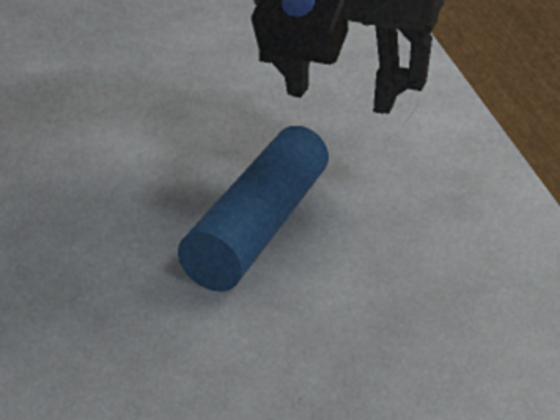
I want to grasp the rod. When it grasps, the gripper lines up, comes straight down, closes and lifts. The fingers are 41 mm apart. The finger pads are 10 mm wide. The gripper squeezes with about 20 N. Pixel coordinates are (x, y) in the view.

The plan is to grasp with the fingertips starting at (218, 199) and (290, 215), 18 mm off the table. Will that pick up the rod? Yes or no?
Yes
